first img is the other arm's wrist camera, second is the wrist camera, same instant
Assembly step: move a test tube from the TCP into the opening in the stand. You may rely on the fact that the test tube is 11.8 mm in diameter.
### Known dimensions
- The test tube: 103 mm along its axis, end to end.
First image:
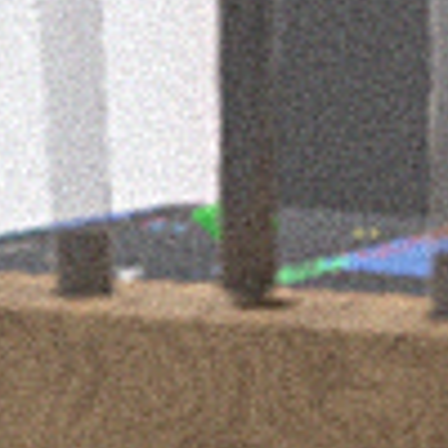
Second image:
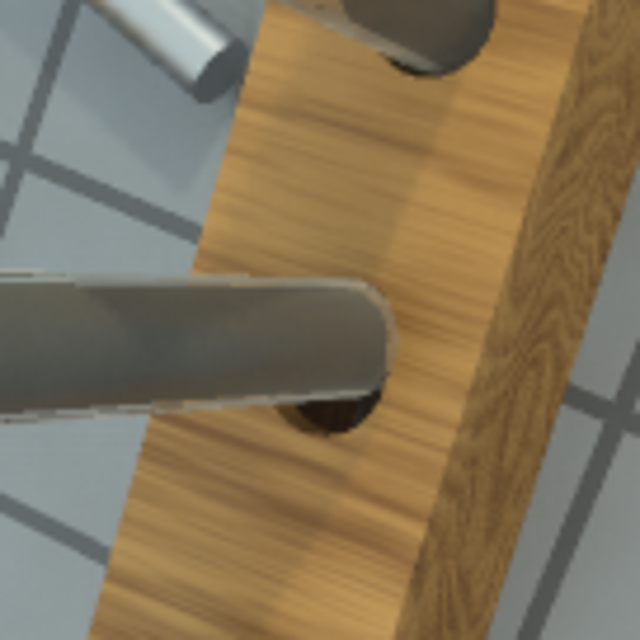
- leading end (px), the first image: (248, 291)
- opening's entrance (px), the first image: (265, 303)
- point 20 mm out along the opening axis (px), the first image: (263, 196)
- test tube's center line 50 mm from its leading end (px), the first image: (246, 23)
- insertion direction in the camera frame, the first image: [0.00, 0.96, 0.29]
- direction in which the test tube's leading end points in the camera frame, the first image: [-0.03, 0.87, 0.50]
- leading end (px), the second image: (354, 338)
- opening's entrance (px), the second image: (324, 370)
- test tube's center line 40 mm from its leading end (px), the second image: (65, 346)
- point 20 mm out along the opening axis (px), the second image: (236, 372)
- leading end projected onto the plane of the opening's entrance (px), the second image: (360, 338)
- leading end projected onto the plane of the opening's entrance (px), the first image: (249, 299)
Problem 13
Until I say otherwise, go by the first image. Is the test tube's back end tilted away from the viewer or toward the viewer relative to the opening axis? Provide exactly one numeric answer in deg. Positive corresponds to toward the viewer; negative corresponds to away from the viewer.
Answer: 13
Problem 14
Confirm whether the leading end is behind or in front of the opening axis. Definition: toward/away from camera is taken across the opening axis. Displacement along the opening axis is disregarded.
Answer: behind
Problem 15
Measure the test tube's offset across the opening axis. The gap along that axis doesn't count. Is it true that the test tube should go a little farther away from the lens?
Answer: No
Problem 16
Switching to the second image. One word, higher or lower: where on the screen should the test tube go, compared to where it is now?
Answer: lower
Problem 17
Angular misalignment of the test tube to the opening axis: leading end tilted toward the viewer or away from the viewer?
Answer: toward
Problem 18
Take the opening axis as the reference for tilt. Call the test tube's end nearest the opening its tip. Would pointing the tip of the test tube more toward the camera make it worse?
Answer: Yes
